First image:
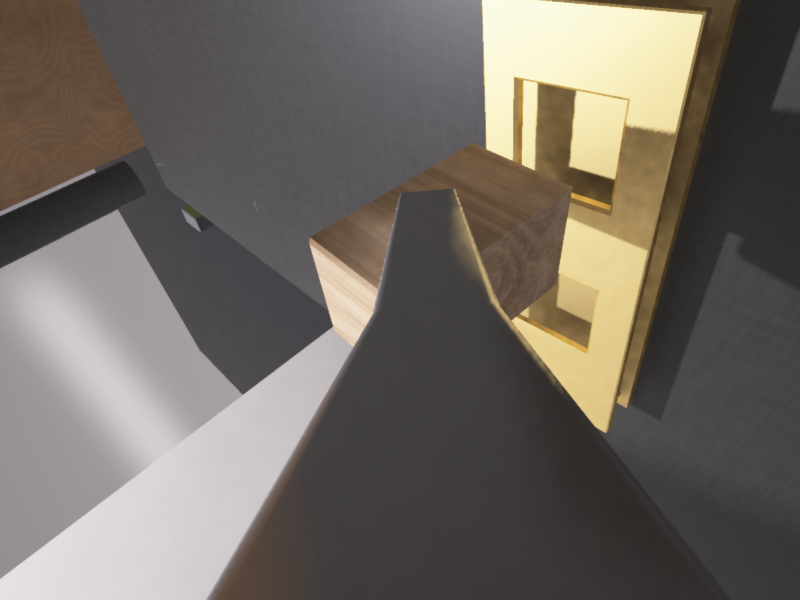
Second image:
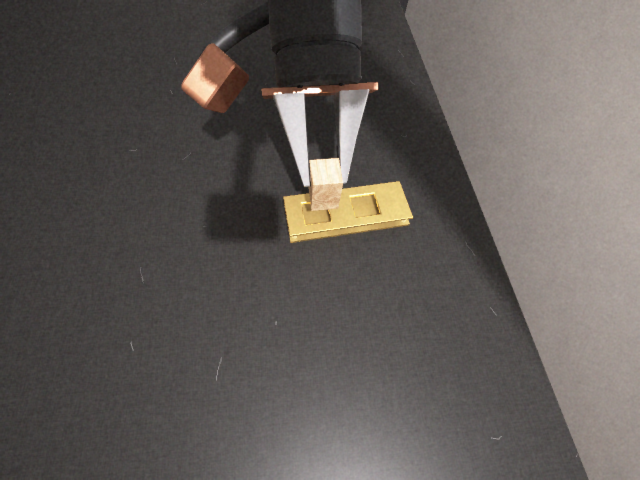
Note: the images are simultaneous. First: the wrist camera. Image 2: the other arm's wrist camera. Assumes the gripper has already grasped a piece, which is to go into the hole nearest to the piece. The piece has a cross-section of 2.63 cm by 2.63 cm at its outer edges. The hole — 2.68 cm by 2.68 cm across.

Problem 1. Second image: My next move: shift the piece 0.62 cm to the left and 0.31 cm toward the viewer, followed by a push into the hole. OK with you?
No. Tilt the piece's back end 4° away from the viewer, pivoting on its leading end. Twist it 4° anticlockwise, as seen from its back end. Then make that move, and guide it straight in.
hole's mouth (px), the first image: [562, 147]
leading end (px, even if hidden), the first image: [517, 213]
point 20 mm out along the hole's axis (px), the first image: [511, 185]
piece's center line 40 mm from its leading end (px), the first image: [383, 306]
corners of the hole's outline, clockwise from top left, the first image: [516, 80], [625, 102], [608, 212], [515, 181]
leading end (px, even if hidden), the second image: [323, 198]
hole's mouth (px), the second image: [316, 211]
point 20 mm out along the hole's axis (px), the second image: [316, 200]
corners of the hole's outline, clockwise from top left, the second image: [301, 202], [326, 199], [331, 220], [305, 224]
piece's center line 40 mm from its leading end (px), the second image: [325, 174]
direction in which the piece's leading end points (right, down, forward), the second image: [-0.05, 0.41, 0.91]
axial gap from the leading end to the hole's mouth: 1.99 cm
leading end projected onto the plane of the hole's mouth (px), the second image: [322, 209]
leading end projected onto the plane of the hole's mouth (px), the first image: [566, 174]
